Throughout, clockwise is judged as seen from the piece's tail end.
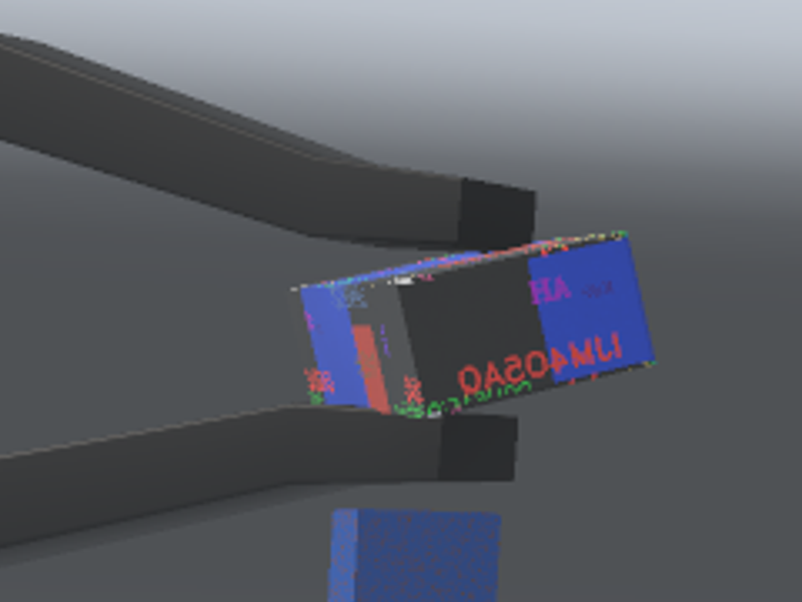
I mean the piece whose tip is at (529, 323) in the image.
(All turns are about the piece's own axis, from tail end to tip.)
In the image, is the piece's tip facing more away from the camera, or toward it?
toward
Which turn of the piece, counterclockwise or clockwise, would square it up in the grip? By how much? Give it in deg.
counterclockwise, 17°
